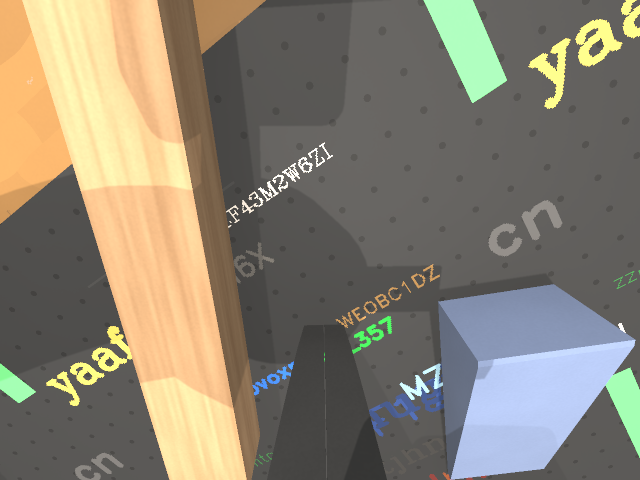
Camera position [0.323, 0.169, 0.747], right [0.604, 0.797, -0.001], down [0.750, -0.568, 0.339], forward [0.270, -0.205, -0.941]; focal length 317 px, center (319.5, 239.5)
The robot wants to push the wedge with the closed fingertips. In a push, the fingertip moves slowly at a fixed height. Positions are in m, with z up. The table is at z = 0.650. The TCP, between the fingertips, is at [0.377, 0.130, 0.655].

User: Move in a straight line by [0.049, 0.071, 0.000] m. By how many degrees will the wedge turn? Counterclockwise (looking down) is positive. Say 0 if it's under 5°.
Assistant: -55

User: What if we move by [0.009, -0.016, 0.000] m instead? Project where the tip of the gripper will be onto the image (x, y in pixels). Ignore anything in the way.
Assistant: [303, 369]

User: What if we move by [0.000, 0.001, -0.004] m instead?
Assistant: [326, 321]

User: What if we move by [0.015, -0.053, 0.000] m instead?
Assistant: [238, 424]
